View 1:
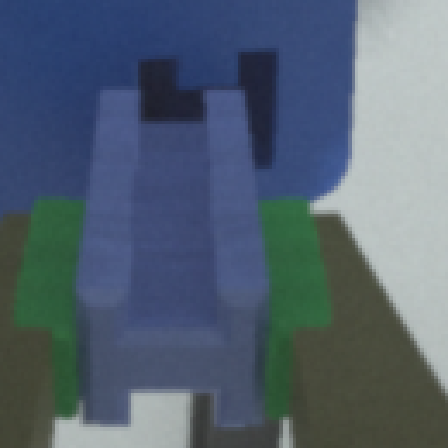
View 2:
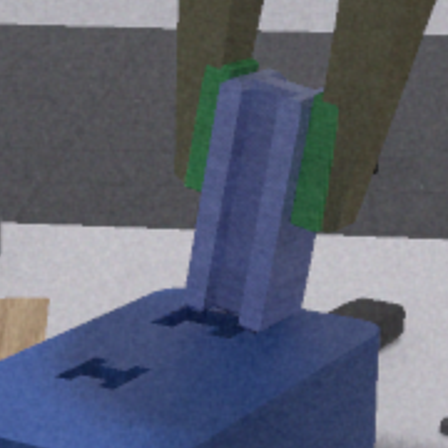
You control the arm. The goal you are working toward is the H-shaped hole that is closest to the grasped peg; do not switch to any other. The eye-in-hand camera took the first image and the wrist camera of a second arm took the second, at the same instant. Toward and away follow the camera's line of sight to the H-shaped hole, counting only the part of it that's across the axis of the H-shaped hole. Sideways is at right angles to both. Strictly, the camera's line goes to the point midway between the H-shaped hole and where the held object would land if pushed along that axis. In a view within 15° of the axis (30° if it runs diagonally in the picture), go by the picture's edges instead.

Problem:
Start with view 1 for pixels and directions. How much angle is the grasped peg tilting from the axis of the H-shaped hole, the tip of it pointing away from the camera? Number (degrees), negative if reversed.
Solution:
4
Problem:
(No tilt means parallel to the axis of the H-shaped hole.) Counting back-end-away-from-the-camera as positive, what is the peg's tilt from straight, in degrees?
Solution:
-4 degrees
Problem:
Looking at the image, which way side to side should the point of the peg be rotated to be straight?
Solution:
Left
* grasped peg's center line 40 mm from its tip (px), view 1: [172, 330]
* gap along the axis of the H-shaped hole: 1 mm
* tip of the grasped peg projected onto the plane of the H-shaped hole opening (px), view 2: [241, 318]
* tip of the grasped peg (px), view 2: [241, 311]
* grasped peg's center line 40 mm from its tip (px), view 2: [277, 116]
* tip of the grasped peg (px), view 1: [172, 145]
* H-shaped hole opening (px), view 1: [207, 117]
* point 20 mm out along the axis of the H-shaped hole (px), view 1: [244, 193]
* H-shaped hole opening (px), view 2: [212, 318]
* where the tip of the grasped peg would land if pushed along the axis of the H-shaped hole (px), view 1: [170, 140]
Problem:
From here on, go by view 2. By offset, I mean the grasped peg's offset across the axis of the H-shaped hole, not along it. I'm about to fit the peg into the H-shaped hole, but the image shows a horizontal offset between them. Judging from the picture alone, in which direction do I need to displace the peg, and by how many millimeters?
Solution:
Left, 6 mm.
